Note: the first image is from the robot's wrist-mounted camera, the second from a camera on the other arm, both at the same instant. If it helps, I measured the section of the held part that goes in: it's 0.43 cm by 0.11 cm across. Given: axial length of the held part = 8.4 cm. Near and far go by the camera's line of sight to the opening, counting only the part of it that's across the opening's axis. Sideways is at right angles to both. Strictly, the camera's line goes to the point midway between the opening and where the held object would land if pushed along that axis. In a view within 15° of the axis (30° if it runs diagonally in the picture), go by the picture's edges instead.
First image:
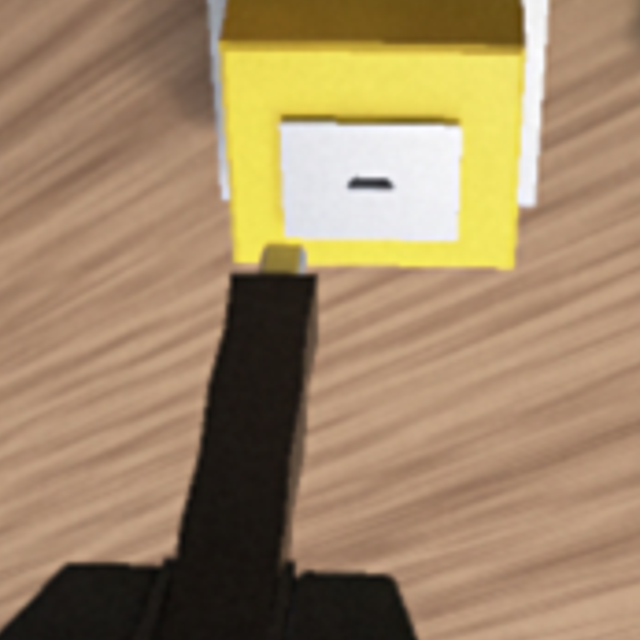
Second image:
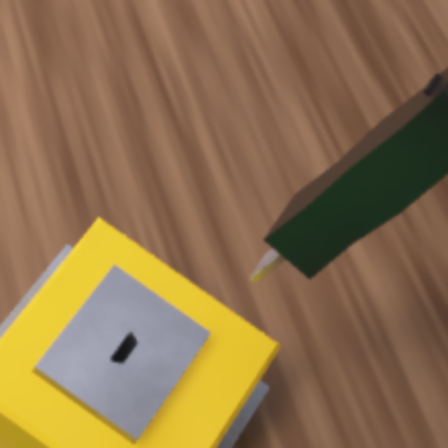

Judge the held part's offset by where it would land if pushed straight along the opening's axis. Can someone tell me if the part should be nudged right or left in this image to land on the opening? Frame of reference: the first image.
It should be nudged right.
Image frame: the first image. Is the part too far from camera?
No
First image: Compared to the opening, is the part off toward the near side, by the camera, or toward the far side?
Toward the near side, 6.9 mm.
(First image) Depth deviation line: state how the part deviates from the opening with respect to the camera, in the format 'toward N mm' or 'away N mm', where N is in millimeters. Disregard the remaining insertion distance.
toward 6.9 mm
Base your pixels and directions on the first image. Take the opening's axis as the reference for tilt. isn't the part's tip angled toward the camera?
no
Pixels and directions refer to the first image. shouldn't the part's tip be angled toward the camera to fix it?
yes
